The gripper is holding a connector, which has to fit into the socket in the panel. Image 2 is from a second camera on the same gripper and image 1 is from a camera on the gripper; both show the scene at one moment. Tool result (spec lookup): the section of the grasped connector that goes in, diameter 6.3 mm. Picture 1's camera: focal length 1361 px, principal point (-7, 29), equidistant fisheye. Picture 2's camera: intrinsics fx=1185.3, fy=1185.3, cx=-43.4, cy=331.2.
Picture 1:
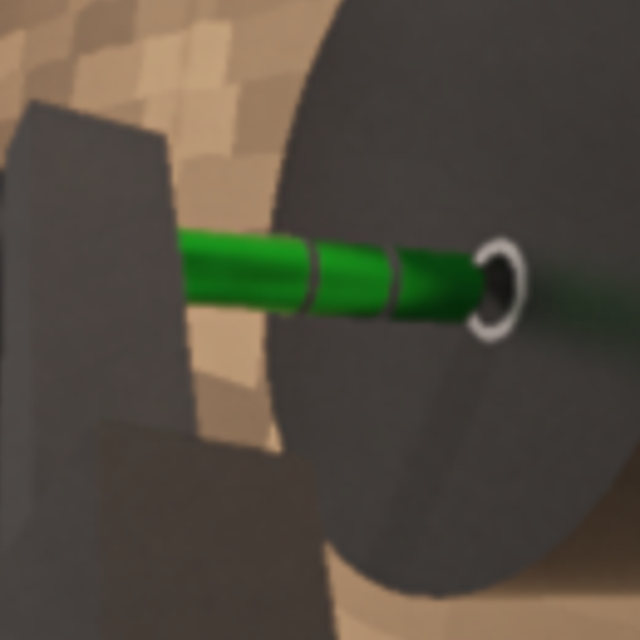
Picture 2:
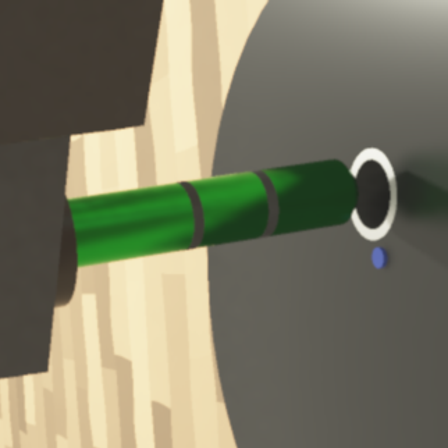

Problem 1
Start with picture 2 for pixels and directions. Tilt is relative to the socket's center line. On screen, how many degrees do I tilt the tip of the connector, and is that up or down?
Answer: 4°, down
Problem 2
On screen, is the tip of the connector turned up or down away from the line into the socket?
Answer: up
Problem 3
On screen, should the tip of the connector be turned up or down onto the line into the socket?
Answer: down
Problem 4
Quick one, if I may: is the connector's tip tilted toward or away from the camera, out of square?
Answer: Away
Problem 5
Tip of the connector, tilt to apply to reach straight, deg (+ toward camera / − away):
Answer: 4°
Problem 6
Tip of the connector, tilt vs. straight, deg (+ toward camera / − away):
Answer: -4°
